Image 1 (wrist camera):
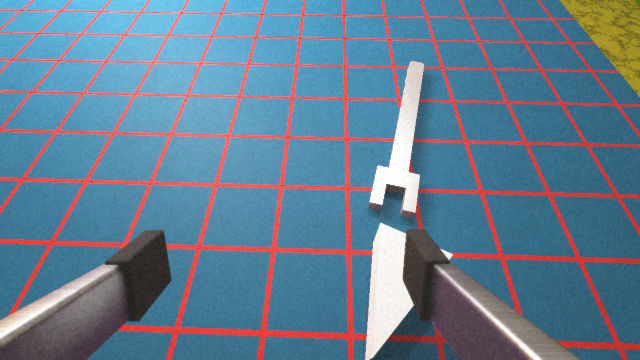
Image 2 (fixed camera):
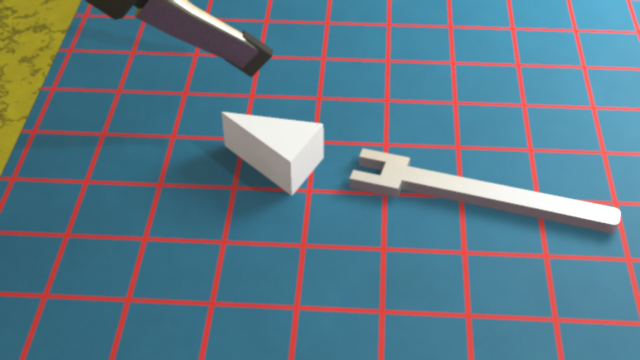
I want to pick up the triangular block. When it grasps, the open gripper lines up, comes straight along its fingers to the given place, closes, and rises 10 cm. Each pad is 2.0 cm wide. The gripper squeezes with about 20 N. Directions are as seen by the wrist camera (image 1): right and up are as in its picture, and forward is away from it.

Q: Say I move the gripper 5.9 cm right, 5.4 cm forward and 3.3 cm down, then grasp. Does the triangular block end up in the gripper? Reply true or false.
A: true

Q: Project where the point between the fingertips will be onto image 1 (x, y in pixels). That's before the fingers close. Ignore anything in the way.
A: [399, 289]

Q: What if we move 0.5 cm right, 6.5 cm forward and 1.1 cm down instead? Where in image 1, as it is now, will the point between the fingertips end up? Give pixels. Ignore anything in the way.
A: [305, 247]

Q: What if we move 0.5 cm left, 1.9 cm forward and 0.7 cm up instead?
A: [278, 229]

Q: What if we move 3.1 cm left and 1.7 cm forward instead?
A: [223, 246]

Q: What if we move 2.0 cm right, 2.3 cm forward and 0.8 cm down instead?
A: [333, 260]

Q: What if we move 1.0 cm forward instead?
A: [288, 250]

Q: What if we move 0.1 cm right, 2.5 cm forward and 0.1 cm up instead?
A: [294, 241]

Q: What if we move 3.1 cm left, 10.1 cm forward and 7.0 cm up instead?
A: [259, 125]

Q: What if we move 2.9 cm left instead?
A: [214, 255]
